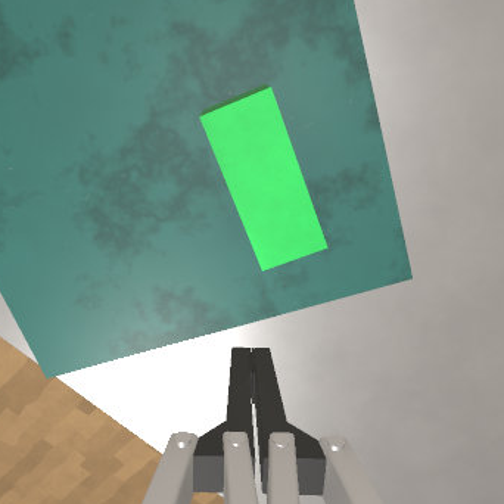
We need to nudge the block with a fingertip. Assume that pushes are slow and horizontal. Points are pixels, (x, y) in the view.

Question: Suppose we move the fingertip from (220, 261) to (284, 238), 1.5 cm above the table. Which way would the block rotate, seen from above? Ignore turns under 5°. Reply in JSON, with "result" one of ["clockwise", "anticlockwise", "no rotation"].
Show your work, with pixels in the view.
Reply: In the view, it goes mostly right.
The center of mass is at (263, 177).
The push's line passes below the center of mass.
Pushing right, below the center of mass, turns it counterclockwise.
Answer: {"result": "anticlockwise"}
